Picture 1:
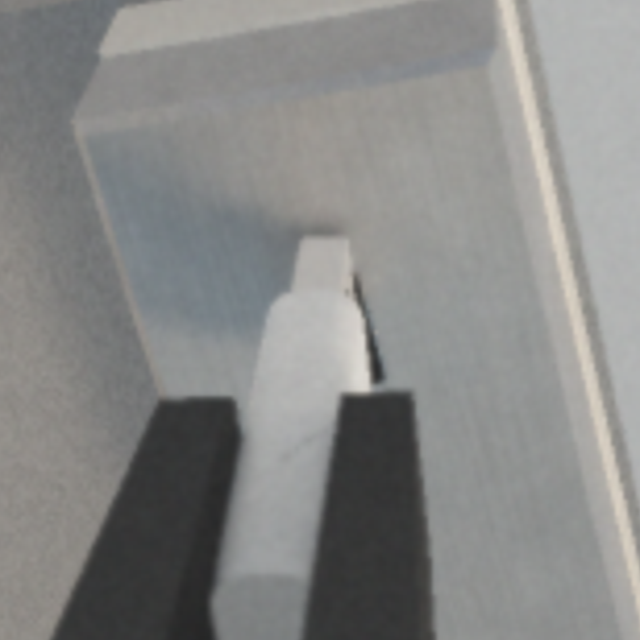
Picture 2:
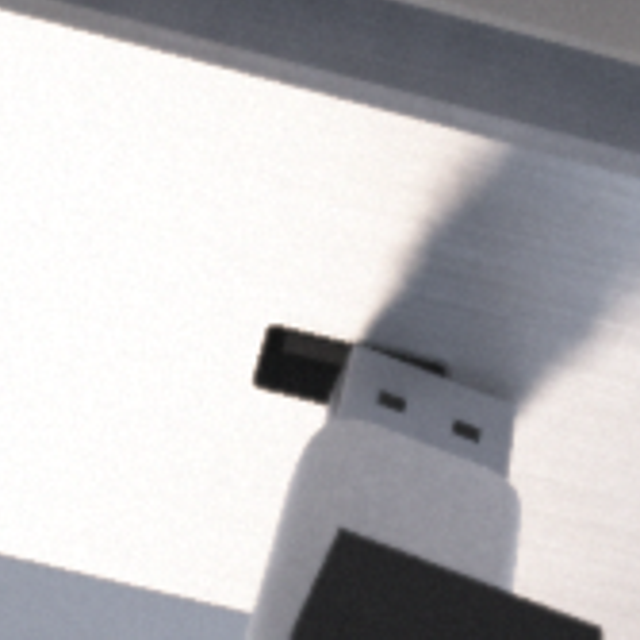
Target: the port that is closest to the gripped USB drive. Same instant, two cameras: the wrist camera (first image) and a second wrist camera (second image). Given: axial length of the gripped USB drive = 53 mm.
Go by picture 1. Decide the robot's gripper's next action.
Twist the gripped USB drive 8° counterclockwise, as seen from its rear end. Shift the gripped USB drive 2.0 mm right and 5.0 mm away from the camera. Then guide it straight in.
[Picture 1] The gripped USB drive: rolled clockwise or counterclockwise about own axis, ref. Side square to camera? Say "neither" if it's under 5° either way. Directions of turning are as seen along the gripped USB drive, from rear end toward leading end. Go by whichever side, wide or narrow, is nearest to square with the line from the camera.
Counterclockwise
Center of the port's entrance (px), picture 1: (346, 332)
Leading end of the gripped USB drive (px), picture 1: (330, 291)
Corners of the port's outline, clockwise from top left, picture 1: (304, 281), (356, 273), (386, 381), (335, 389)
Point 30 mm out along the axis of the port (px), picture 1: (323, 514)
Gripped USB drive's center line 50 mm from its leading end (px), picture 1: (282, 626)
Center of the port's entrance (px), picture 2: (348, 376)
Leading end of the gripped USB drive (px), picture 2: (424, 401)
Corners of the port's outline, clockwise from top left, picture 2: (267, 320), (448, 366), (429, 432), (248, 387)
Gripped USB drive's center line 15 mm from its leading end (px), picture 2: (400, 523)
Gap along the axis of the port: 1.0 mm
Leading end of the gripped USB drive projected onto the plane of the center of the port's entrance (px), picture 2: (425, 393)
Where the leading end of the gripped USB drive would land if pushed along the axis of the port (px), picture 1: (331, 286)
